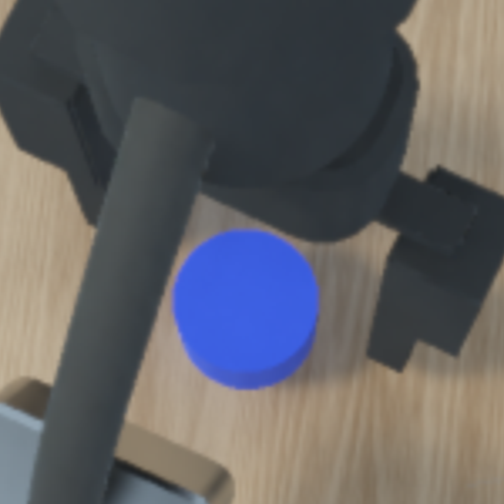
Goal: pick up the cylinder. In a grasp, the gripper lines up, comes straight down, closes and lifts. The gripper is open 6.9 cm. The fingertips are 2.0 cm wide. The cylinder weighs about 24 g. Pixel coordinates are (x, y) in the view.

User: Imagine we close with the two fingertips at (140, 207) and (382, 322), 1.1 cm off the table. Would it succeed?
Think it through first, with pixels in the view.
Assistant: Way in: clear.
The fingers overlap it by 1.6 cm from their tips.
Width at the pads: 3.5 cm
Once gripped, the pads press on it about 10° from head-on.
Weight: about 24 g
Center of mass: (246, 311), 1.1 cm horizontally from the middle of where it's gripped
The pads can hold that.
Answer: Yes
